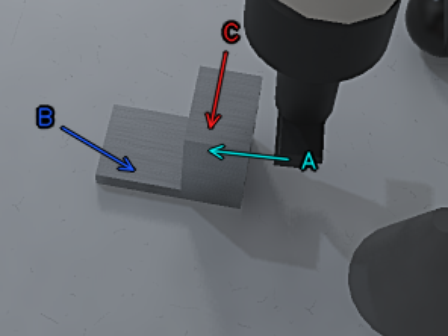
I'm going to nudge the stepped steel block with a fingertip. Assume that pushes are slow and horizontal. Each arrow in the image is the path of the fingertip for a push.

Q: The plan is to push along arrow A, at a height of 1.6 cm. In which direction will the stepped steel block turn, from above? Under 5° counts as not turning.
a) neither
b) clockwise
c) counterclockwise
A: a

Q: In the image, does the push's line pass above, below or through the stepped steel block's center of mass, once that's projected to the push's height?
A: Through it

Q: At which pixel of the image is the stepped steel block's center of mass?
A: (206, 140)
